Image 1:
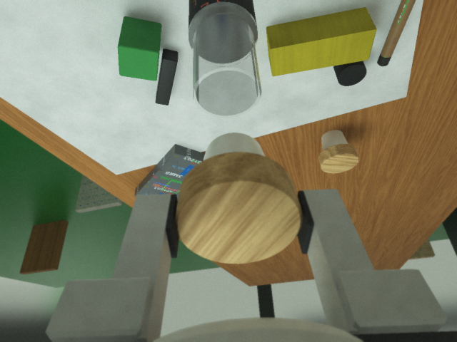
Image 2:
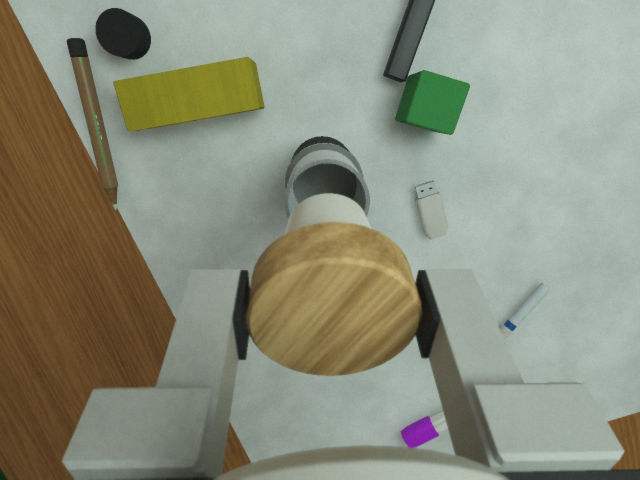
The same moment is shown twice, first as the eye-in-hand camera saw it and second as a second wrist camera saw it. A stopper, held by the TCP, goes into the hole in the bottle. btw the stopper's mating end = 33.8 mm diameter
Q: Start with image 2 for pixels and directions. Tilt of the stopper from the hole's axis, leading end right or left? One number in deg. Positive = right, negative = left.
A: -1
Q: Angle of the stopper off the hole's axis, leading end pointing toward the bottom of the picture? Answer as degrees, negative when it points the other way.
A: -21
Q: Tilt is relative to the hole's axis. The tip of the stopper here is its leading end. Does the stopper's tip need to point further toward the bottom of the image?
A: Yes
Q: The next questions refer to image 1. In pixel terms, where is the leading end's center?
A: (233, 157)
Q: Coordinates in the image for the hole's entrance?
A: (227, 95)
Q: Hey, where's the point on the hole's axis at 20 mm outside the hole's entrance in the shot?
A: (229, 123)
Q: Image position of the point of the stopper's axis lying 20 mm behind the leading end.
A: (235, 184)
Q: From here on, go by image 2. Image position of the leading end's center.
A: (327, 227)
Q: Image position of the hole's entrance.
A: (327, 202)
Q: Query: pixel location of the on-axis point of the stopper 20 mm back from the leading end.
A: (330, 265)
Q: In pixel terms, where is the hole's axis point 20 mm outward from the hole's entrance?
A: (328, 212)
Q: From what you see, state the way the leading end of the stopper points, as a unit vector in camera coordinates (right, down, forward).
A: [-0.03, -0.62, 0.78]
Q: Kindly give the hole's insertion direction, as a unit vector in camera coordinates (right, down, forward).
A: [-0.01, -0.29, 0.96]
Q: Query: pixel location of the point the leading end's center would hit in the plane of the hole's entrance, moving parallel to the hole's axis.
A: (324, 202)
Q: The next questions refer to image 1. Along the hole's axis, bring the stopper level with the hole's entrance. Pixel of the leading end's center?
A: (229, 94)
